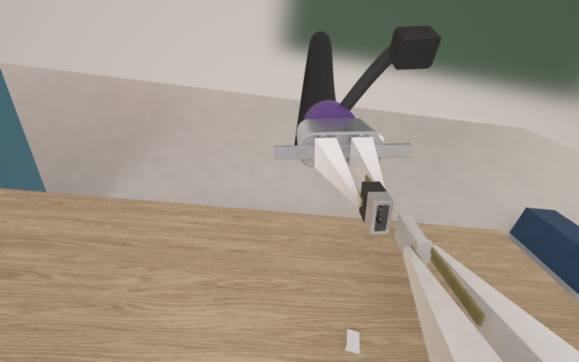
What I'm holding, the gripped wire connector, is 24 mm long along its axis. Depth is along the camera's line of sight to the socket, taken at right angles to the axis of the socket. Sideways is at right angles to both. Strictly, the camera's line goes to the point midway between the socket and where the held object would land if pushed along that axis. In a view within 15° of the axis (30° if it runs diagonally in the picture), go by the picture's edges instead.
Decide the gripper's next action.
Shift the gripped wire connector 6 mm left and 8 mm to the near side. Then push it straight in.

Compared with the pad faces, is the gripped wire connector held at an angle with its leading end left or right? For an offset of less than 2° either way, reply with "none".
none

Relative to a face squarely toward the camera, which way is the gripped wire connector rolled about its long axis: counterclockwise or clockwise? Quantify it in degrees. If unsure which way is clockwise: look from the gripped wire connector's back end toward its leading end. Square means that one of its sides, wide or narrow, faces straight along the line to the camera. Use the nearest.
clockwise, 34°

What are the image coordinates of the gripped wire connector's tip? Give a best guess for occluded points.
[401, 225]

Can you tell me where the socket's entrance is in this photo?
[381, 218]

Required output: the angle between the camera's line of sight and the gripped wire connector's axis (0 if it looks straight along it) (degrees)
41°

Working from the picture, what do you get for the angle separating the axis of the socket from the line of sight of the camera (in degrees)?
37°

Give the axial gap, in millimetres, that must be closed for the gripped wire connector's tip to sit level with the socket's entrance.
3 mm

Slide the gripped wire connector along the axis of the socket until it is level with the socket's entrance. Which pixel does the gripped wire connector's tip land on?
[399, 222]

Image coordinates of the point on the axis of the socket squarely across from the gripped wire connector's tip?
[383, 221]
